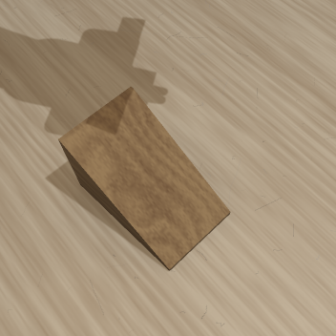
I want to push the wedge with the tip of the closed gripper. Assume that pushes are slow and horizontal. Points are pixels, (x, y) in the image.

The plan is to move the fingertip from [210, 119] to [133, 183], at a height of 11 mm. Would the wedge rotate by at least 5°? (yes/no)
no

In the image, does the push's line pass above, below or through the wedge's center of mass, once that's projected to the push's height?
Through it

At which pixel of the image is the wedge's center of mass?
[137, 173]
